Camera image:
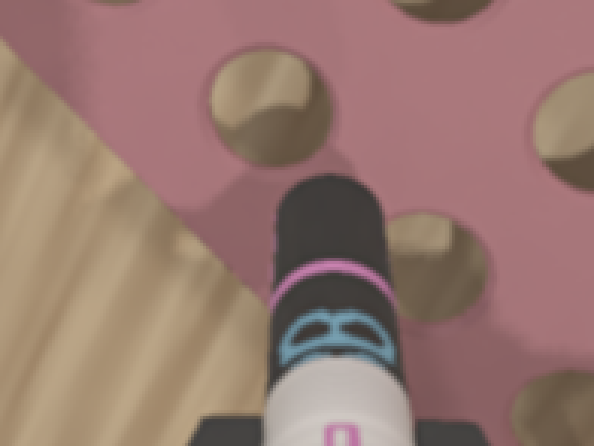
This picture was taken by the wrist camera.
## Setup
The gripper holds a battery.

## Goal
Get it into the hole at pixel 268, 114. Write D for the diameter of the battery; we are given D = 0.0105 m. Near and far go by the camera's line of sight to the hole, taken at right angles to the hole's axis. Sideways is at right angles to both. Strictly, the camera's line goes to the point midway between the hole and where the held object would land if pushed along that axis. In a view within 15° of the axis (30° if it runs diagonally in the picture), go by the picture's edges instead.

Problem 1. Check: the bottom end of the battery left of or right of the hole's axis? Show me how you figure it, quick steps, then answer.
Tip at (329, 222), hole at (268, 114)
Gap along the axis ≈ 12.7 mm
Pushed straight in, it lands at (348, 171)
Its miss has a component of 97.2 px right
Scale that way ≈ 9.62 px/mm
Offset = 97.2 / 9.62 = 10.1 mm
Answer: right

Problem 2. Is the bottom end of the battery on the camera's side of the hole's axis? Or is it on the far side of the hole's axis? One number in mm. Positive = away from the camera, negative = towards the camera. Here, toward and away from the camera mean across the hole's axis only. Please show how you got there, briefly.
Tip at (329, 222), hole at (268, 114)
Gap along the axis ≈ 12.7 mm
Pushed straight in, it lands at (348, 171)
Its miss has a component of 16.1 px away from the camera
Scale that way ≈ 8.83 px/mm
Offset = 16.1 / 8.83 = 1.8 mm
Answer: 1.8

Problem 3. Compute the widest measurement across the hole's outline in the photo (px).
128 px

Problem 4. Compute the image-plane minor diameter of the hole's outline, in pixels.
117 px

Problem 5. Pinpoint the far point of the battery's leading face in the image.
(308, 265)

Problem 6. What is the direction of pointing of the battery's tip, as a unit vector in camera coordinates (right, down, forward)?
[0.01, -0.38, 0.93]

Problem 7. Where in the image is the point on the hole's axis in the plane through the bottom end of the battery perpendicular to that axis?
(241, 159)

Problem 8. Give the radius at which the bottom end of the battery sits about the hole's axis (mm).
10.3 mm
